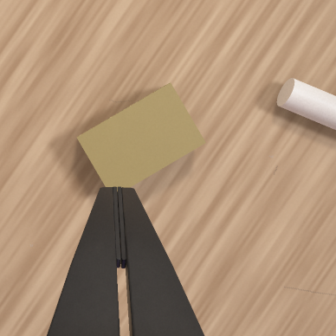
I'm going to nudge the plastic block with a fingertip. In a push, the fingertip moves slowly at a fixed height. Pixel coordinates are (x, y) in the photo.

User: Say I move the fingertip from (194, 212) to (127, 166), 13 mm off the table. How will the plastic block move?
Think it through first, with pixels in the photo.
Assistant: In the photo, it goes mostly left.
The center of mass is at (138, 139).
The push's line passes below the center of mass.
Pushing left, below the center of mass, turns it clockwise.
Answer: It slides, and turns clockwise by about 20° (seen from above).
